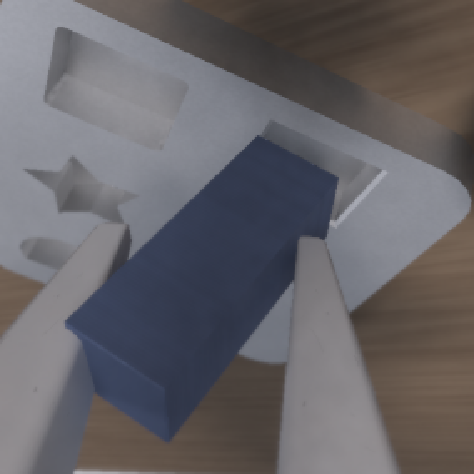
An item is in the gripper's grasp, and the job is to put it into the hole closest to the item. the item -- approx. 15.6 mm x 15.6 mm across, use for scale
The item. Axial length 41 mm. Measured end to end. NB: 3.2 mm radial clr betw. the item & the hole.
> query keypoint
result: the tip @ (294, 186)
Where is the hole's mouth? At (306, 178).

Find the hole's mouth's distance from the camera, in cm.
13.2 cm

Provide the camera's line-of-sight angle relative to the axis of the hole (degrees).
55°

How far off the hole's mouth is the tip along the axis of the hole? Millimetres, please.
10.0 mm

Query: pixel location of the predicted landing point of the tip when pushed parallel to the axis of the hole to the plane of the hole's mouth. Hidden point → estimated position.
(307, 142)

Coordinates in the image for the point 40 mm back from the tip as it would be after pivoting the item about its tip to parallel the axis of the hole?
(219, 429)

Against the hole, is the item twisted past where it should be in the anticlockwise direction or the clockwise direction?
anticlockwise

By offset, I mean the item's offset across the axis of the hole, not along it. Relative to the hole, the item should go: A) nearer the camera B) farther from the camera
B

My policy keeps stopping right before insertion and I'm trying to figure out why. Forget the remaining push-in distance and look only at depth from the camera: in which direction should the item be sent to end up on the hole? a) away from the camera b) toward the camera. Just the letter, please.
a

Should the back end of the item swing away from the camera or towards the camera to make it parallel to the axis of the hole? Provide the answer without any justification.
away

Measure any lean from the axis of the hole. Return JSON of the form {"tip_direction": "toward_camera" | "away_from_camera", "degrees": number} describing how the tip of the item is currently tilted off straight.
{"tip_direction": "away_from_camera", "degrees": 4}

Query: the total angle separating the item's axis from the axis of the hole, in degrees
20°
